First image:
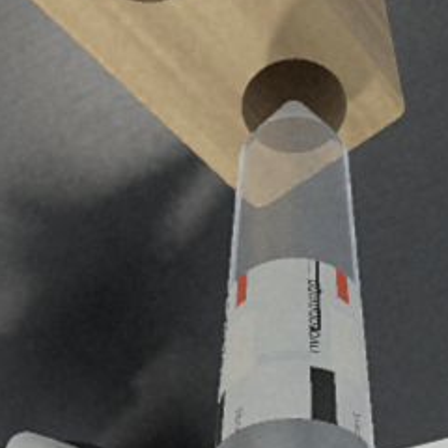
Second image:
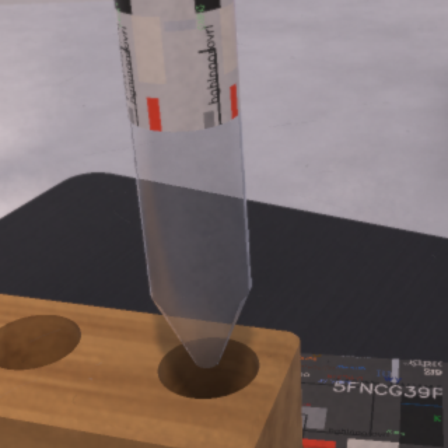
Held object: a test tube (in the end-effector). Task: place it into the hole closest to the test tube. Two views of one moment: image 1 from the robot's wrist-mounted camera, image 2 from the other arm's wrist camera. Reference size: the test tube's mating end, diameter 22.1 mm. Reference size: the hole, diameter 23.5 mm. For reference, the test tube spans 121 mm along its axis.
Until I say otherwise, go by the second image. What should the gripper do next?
It's lined up and straight, so slide it straight in.
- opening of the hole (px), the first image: (293, 108)
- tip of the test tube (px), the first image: (293, 112)
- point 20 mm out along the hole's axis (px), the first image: (294, 161)
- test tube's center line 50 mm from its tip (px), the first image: (293, 266)
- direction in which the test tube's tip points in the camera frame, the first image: [0.03, -0.75, 0.67]
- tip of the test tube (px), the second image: (207, 360)
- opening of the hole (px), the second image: (208, 366)
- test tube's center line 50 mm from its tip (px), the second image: (189, 158)
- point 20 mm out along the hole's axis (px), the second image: (202, 292)
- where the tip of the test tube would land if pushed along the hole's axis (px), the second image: (208, 366)
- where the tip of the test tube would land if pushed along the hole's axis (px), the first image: (293, 108)
